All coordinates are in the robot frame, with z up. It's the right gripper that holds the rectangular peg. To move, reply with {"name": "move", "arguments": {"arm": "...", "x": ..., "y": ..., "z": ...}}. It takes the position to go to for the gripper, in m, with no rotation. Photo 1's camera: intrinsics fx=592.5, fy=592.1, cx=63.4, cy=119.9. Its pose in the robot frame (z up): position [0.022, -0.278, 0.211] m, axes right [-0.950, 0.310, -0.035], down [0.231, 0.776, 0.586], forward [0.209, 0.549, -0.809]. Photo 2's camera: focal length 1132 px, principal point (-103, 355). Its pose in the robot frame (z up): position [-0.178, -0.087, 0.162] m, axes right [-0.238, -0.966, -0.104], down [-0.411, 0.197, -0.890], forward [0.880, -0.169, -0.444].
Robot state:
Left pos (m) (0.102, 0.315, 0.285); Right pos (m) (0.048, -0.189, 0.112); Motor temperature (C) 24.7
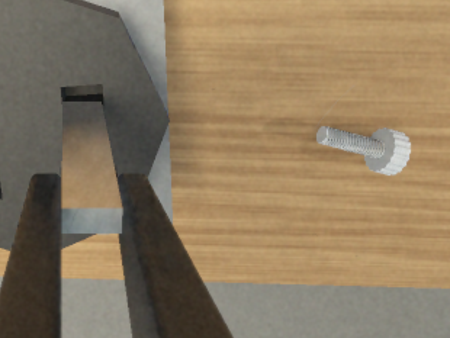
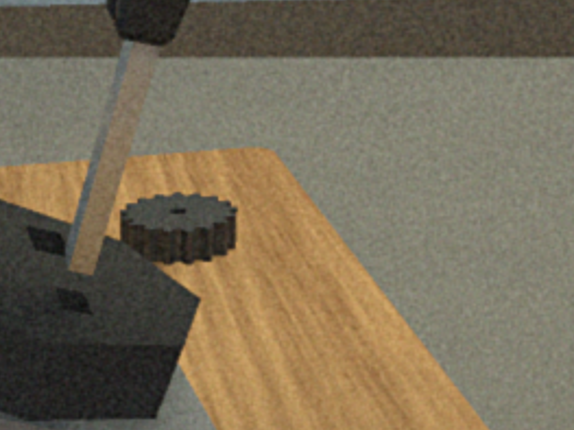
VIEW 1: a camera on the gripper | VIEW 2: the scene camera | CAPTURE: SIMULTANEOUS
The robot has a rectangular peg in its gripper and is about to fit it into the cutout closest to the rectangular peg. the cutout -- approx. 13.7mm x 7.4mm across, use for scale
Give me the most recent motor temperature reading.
24.7 C
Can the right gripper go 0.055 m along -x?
{"name": "move", "arguments": {"arm": "right", "x": -0.007, "y": -0.189, "z": 0.112}}
